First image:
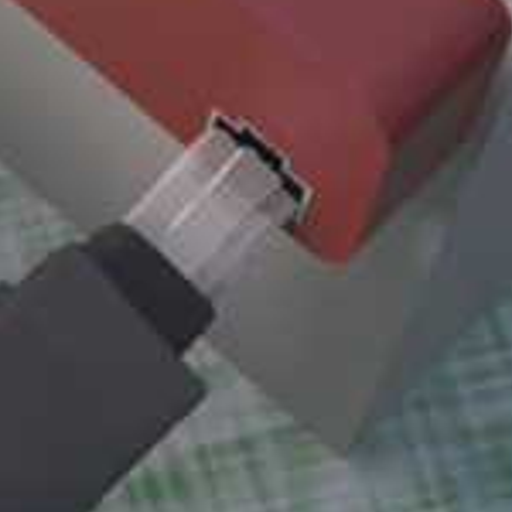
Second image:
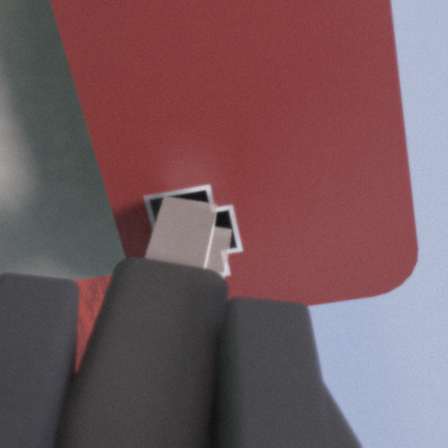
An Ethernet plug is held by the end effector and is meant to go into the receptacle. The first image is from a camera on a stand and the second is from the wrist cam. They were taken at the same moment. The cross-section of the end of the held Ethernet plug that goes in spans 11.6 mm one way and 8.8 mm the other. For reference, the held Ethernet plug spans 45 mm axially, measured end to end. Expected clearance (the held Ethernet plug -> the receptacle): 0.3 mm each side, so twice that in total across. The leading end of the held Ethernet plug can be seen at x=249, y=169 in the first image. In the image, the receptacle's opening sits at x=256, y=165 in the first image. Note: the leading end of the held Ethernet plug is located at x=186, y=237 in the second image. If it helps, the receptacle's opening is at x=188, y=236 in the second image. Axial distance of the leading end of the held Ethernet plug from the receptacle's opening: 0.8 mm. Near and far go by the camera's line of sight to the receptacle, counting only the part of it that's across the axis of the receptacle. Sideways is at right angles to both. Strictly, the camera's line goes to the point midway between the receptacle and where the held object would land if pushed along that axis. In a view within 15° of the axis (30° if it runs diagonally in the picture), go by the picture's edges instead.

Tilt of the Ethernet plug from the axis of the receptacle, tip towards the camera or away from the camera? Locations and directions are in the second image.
towards
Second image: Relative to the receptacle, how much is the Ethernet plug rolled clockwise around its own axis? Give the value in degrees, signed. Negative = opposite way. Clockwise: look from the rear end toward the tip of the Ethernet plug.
+18.2
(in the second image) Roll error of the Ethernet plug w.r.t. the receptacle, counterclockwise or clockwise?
clockwise
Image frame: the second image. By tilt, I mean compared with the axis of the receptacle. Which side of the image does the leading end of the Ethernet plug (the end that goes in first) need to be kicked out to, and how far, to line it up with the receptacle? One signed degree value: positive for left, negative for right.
5.1°
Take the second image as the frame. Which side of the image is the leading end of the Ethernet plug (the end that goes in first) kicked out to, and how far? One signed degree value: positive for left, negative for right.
-5.1°
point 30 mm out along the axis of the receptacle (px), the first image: x=63, y=355
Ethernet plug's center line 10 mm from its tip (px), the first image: x=188, y=237
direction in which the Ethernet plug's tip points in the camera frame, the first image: [0.67, -0.70, 0.25]
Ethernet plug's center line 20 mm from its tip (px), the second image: x=160, y=340
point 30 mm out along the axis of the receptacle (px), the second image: x=174, y=393
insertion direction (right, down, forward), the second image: [0.08, -0.47, 0.88]
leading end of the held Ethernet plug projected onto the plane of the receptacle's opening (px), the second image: x=186, y=234
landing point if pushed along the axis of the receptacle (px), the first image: x=254, y=164
